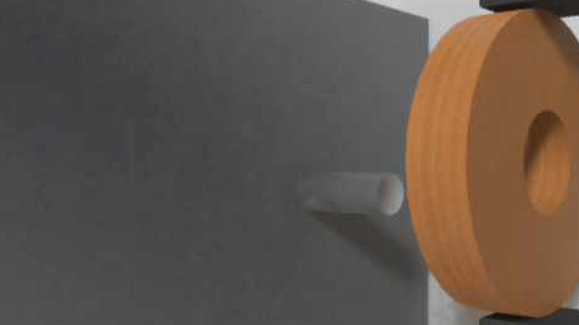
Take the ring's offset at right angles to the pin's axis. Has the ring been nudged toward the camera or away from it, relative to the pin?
Away from it
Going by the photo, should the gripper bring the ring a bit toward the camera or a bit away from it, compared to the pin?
A bit toward the camera, 2.7 mm.
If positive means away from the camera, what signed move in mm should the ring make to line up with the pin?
-2.7 mm
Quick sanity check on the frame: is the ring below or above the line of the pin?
Above
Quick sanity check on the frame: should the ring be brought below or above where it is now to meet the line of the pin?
Below
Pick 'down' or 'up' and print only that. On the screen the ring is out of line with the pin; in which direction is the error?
up
